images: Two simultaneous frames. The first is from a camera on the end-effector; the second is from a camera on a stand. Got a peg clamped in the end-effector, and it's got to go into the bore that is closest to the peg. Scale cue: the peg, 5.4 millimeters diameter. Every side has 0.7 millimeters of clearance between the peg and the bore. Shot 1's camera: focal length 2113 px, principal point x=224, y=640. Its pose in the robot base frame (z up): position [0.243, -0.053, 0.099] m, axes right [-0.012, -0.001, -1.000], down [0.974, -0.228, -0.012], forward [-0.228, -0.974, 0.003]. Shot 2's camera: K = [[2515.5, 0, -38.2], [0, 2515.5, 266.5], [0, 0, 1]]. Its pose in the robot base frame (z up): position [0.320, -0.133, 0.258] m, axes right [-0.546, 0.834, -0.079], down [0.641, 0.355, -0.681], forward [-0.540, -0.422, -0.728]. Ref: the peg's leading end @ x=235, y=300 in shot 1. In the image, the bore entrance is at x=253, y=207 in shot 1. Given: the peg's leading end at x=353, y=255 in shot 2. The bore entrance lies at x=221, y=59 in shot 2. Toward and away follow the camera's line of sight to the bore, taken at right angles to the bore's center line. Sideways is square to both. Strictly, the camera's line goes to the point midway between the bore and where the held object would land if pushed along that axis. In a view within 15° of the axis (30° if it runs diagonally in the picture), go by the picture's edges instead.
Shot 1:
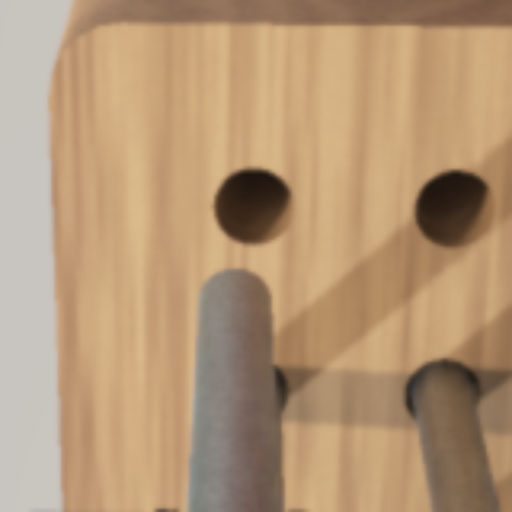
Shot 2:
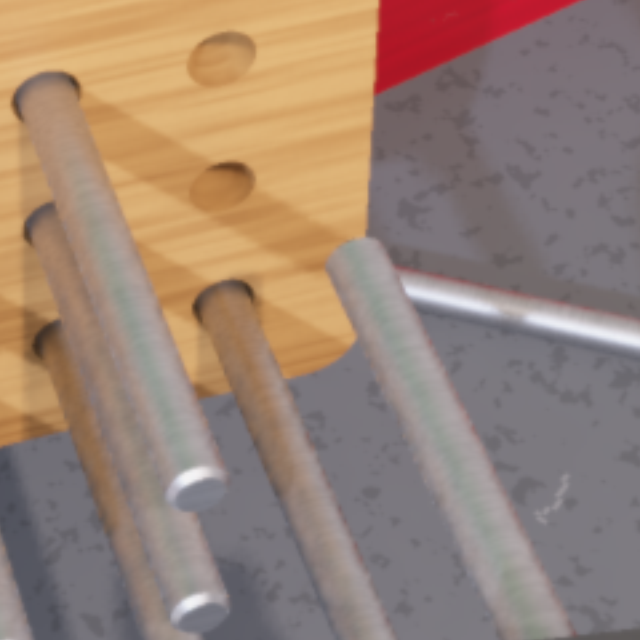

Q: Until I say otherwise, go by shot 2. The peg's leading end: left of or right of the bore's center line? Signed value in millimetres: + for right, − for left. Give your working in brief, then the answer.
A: Tip at x=353, y=255, bore at x=221, y=59
Gap along the axis ≈ 28.9 mm
Pushed straight in, it lands at x=249, y=41
Its miss has a component of 32.9 px right
Scale that way ≈ 10.75 px/mm
Offset = 32.9 / 10.75 = 3.1 mm
Final answer: +3.1
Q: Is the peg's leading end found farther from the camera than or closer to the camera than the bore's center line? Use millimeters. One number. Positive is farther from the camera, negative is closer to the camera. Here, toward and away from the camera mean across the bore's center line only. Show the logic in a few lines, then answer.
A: Shot 2: tip at x=353, y=255, bore at x=221, y=59
Shot 1: tip at x=235, y=300, bore at x=253, y=207
Let g be the gap along the axis, d the offset away from shot 2's camera, and s the offset to the right in shot 2
s ≈ 3.1 mm
In shot 2 it looks 20.1 mm out along the axis: 0.71 g + 0.71 d - 0.01 s = 20.1
In shot 1 it looks -1.4 mm across the axis (right is positive): 0.96 d - 0.29 s = -1.4
Solving: g = 28.9 mm, d = -0.5 mm
Final answer: -0.5
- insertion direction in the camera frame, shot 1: [0.01, -0.50, 0.86]
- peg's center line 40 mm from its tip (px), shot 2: x=532, y=625
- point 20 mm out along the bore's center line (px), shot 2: x=289, y=204
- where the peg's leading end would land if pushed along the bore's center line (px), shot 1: x=236, y=175
